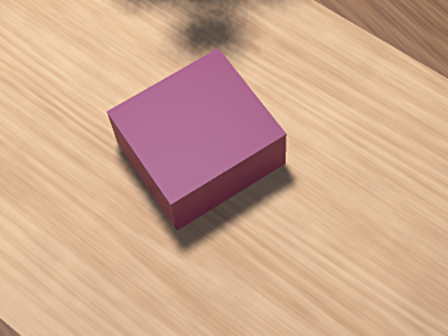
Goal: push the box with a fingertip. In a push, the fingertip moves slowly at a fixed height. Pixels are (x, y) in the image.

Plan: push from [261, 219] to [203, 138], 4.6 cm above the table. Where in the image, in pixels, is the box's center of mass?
[198, 138]

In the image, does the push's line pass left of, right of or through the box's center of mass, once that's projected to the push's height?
Through it

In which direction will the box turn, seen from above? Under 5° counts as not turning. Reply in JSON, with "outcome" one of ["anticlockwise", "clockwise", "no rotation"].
{"outcome": "no rotation"}
